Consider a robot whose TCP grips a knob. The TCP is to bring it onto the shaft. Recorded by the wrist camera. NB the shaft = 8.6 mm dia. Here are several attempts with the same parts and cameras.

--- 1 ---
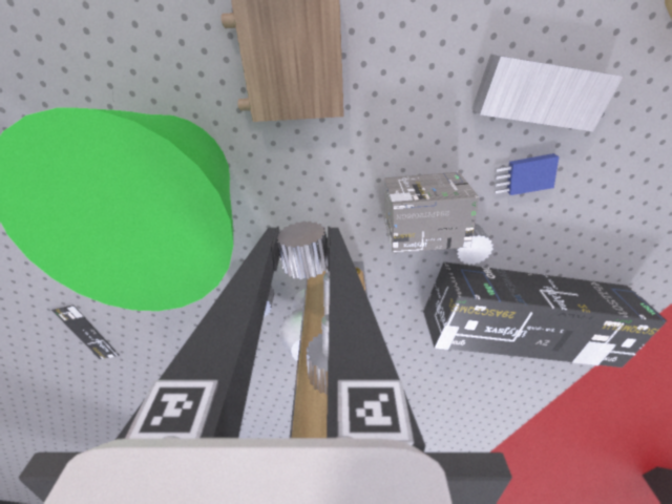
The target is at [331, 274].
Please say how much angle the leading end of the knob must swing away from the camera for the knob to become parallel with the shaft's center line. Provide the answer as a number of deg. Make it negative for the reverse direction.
1

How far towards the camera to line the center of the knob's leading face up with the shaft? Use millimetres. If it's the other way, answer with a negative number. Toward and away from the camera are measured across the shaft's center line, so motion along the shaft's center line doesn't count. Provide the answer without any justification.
0.9

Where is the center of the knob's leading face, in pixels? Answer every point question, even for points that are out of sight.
[307, 264]

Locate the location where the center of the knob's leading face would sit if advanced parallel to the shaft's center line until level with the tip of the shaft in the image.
[307, 273]

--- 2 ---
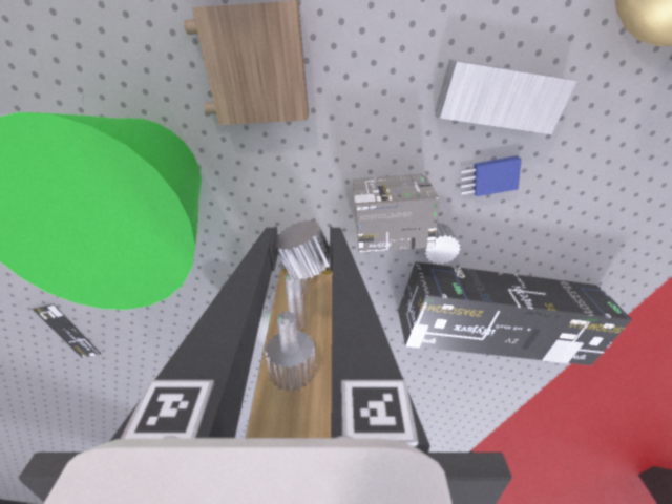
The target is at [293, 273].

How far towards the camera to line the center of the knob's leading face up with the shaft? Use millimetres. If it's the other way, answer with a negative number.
-4.7

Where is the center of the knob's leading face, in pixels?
[310, 263]

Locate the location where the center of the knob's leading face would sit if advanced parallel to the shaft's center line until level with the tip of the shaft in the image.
[311, 277]

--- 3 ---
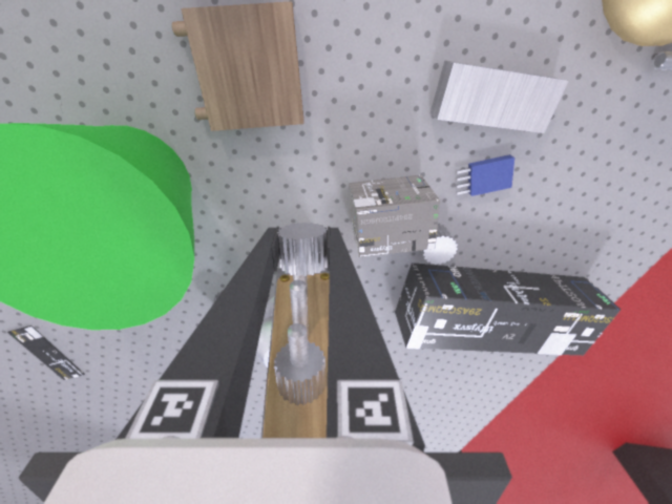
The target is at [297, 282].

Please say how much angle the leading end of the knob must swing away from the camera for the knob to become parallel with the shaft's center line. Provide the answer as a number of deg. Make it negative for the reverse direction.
11

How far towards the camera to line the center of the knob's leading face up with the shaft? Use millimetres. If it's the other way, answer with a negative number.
0.7

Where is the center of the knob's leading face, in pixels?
[304, 264]

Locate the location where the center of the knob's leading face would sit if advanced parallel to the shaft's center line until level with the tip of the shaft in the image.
[305, 281]

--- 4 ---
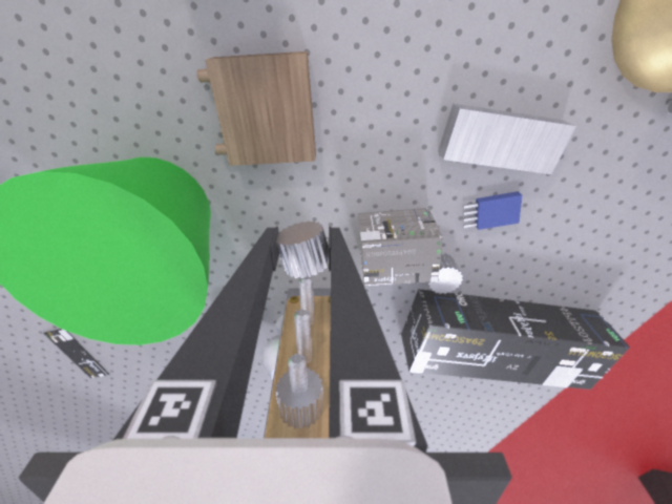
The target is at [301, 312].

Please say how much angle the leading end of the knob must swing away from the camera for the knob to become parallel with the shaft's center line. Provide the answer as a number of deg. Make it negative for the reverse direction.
6

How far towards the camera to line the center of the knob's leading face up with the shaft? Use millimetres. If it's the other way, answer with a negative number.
1.6

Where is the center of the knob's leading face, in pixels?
[308, 264]

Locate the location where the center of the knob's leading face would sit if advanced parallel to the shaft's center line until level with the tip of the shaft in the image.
[310, 309]

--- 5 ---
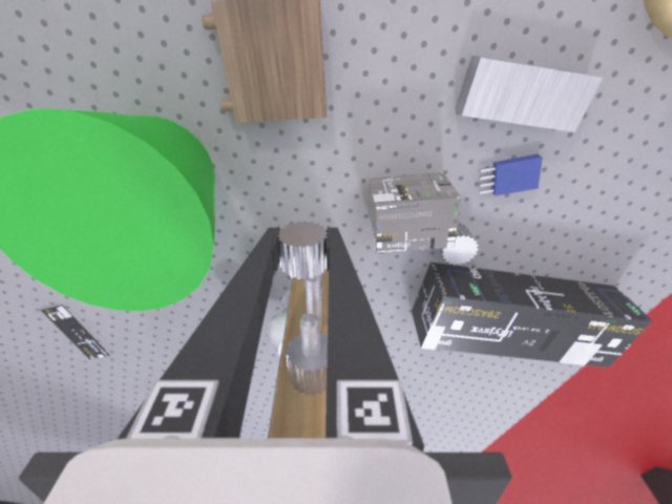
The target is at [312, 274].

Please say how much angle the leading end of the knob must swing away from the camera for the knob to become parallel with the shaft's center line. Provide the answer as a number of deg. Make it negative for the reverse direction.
0

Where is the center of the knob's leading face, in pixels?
[304, 264]

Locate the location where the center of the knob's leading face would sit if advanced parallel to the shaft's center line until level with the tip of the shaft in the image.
[305, 274]

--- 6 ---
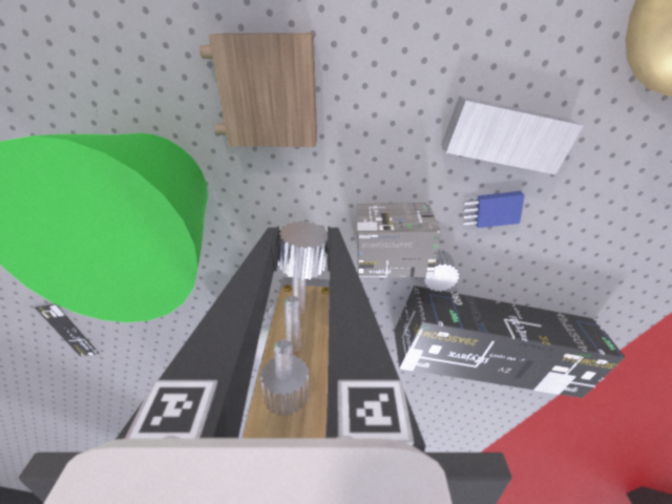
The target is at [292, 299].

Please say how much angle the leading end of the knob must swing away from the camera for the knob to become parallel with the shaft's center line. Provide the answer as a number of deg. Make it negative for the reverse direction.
-1

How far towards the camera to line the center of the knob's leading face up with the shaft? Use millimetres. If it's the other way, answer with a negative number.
1.1

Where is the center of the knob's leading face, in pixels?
[301, 264]

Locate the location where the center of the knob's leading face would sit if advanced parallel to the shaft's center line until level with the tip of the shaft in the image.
[302, 297]

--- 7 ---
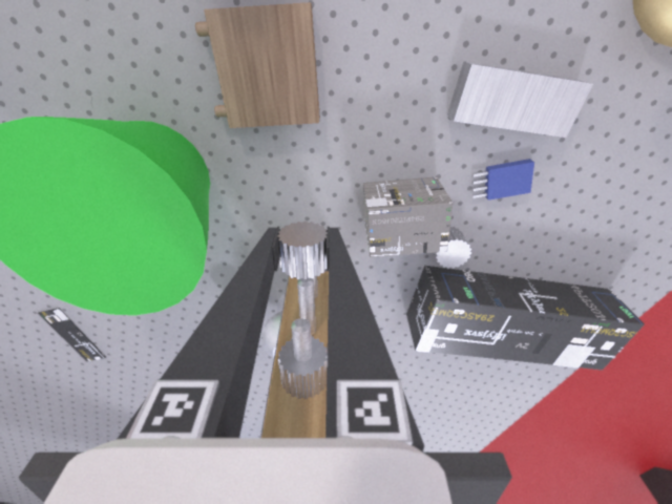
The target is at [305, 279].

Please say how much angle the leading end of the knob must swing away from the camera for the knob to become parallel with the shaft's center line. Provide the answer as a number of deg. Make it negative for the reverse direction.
0

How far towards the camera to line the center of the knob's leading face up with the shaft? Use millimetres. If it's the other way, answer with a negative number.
0.0

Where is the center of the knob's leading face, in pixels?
[304, 264]

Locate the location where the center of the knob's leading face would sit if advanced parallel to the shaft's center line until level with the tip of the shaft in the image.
[305, 279]

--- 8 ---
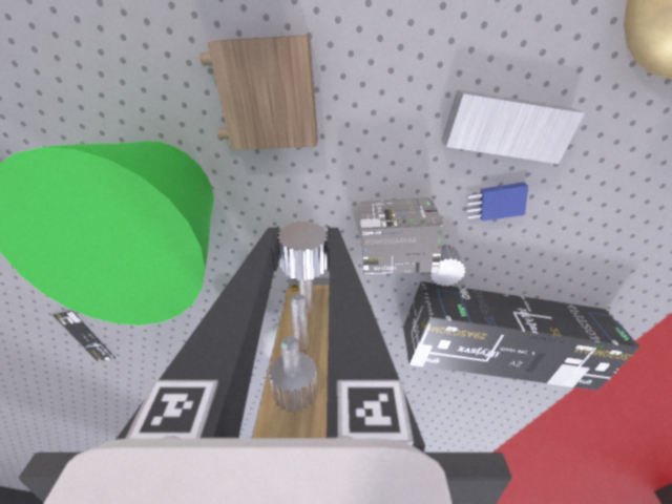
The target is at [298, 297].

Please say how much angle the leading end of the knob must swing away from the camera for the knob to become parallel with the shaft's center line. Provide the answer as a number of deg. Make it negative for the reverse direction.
-6

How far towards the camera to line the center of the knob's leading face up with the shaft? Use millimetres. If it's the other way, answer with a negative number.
-0.6

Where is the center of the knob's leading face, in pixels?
[304, 263]

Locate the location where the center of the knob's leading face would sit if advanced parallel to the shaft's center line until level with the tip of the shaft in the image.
[306, 297]
